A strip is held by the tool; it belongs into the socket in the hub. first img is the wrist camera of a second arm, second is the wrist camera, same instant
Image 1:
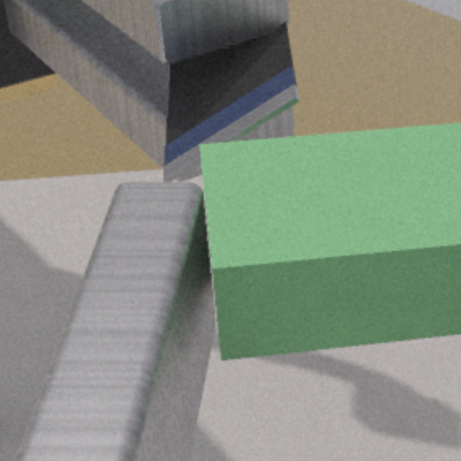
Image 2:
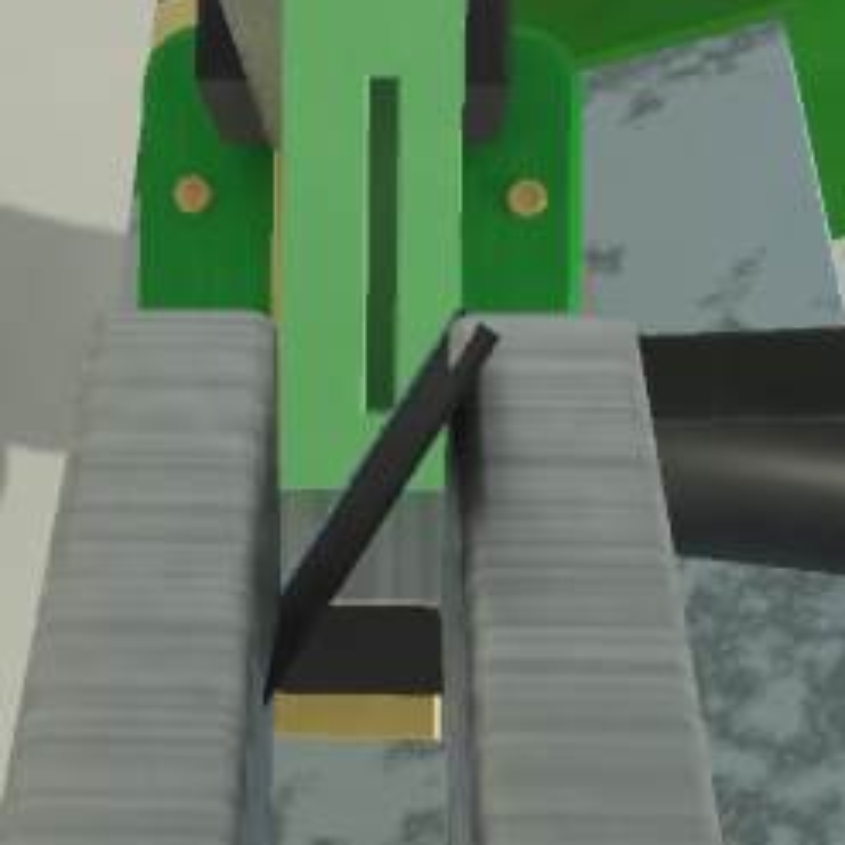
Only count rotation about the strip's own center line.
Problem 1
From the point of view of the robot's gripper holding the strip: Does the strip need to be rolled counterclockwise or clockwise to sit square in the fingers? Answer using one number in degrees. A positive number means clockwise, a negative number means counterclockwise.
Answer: -32
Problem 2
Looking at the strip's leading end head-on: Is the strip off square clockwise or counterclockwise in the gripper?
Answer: Counterclockwise
